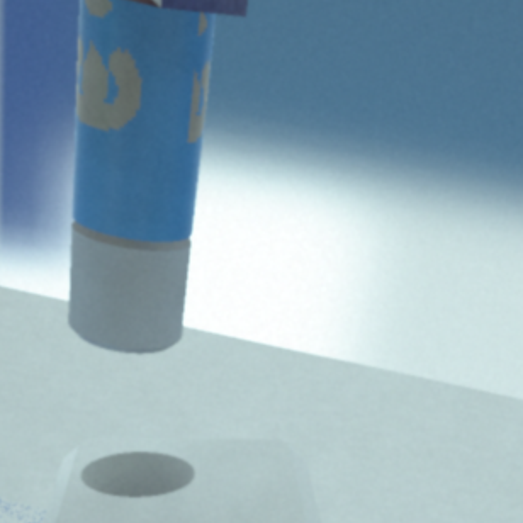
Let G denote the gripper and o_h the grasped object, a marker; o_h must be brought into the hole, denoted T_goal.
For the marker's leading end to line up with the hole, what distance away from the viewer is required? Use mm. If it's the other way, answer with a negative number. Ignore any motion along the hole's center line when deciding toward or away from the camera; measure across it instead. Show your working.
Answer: Leading end at (125, 335), hole at (138, 473)
Gap along the axis ≈ 17.7 mm
Pushed straight in, it lands at (132, 471)
Its miss has a component of 2.2 px away from the viewer
Scale that way ≈ 3.09 px/mm
Offset = 2.2 / 3.09 = 0.7 mm
Answer: -0.7
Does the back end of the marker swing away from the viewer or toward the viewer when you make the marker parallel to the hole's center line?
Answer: away
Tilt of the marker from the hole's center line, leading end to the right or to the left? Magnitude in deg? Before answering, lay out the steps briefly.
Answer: Leading end at (125, 335)
30 mm back along its center line: (145, 55)
If it were straight, that would be at (110, 49)
The difference has a component of 34.8 px to the right
At about 9.8 px/mm, that's 34.8 / 9.8 = 3.6 mm
Its back end leans asin(3.6 / 30) = 7° that way, so its leading end points to the left
Answer: 7 degrees left
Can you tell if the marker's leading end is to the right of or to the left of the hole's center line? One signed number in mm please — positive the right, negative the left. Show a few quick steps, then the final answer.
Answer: Leading end at (125, 335), hole at (138, 473)
Gap along the axis ≈ 17.7 mm
Pushed straight in, it lands at (132, 471)
Its miss has a component of 5.8 px to the left
Scale that way ≈ 7.83 px/mm
Offset = 5.8 / 7.83 = 0.7 mm
Answer: -0.7
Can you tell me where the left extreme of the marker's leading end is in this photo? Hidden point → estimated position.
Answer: (76, 330)
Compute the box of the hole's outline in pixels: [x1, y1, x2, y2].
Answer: [80, 452, 194, 497]
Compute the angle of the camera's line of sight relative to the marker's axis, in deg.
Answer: 70
